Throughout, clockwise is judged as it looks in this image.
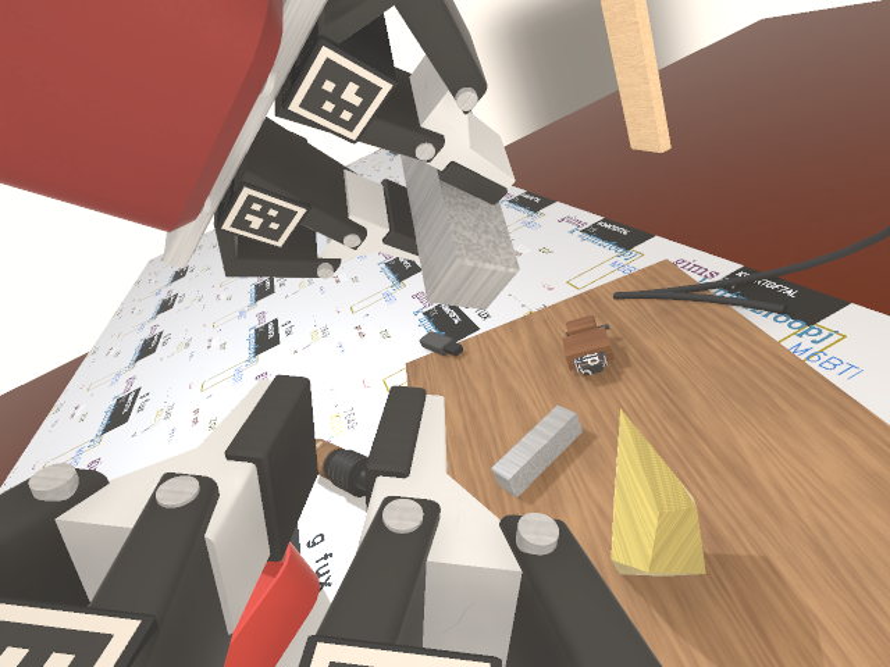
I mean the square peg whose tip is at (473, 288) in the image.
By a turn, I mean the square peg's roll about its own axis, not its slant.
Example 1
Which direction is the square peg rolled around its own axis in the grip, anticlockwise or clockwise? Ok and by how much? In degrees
13° anticlockwise
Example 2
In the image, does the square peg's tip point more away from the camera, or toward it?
Toward
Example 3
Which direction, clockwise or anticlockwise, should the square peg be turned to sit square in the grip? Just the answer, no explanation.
Clockwise
